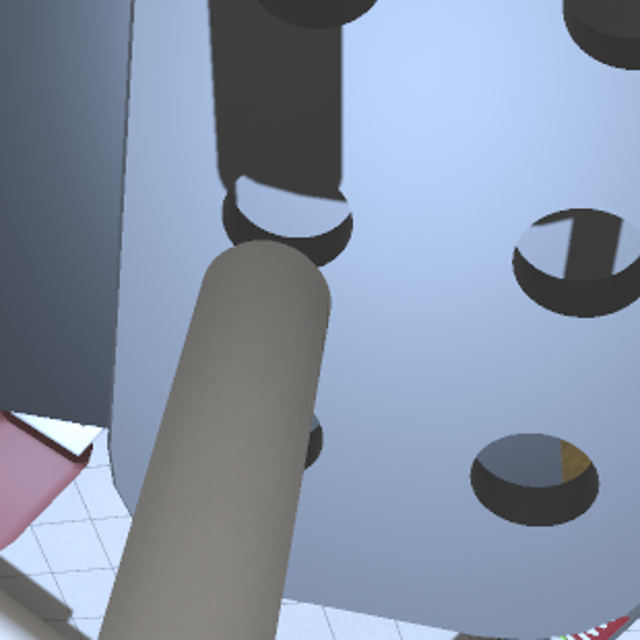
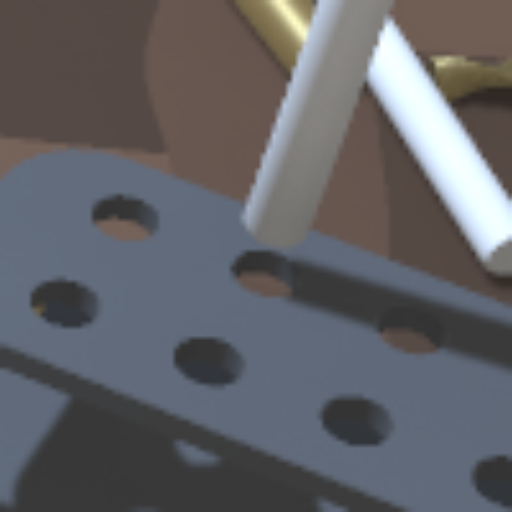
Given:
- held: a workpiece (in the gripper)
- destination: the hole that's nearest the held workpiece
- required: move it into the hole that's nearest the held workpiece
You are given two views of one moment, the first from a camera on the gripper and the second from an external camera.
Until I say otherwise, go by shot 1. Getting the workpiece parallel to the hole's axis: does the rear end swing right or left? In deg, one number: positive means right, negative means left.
1
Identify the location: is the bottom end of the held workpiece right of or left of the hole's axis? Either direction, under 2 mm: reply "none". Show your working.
Leading end at x=267, y=289, hole at x=286, y=219
Gap along the axis ≈ 8.8 mm
Pushed straight in, it lands at x=279, y=224
Its miss has a component of 6.2 px left
Scale that way ≈ 12.19 px/mm
Offset = 6.2 / 12.19 = 0.5 mm
Answer: none
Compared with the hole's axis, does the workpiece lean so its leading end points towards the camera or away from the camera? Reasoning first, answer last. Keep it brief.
Leading end at x=267, y=289
30 mm back along its center line: x=206, y=554
If it were straight, that would be at x=214, y=580
The difference has a component of 22.0 px towards the camera
At about 11.16 px/mm, that's 22.0 / 11.16 = 2.0 mm
Its rear end leans asin(2.0 / 30) = 4° that way, so its leading end points away from the camera
Answer: away
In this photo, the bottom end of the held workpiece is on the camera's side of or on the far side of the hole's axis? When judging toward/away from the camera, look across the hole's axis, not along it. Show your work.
Shot 1: leading end at x=267, y=289, hole at x=286, y=219
Shot 2: leading end at x=274, y=228, hole at x=266, y=273
Let g be the gap along the axis, d the offset away from shot 1's camera, and s the offset to the right in shot 1
s ≈ -0.5 mm
In shot 1 it looks 5.7 mm out along the axis: 0.59 g + 0.81 d = 5.7
In shot 2 it looks -0.5 mm across the axis (right is positive): -0.96 d - 0.26 s = -0.5
Solving: g = 8.8 mm, d = 0.7 mm
Answer: far side
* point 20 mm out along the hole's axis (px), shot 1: x=258, y=378
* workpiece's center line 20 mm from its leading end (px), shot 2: x=309, y=131
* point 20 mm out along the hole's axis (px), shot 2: x=291, y=177
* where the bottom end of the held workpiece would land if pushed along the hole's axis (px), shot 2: x=263, y=269
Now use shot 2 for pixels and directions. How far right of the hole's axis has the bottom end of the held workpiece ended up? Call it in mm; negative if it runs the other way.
-0.5
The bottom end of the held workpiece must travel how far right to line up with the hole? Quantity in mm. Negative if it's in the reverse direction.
0.5
